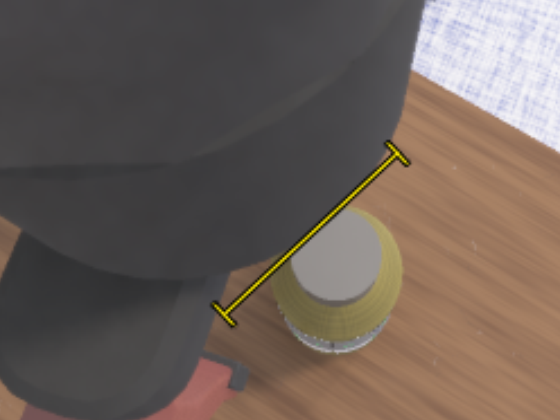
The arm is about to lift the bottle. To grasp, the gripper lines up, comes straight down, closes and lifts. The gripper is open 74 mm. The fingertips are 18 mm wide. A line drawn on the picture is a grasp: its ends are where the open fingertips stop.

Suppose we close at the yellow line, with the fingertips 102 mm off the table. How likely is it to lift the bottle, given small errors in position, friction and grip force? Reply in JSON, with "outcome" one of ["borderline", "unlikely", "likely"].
{"outcome": "likely"}
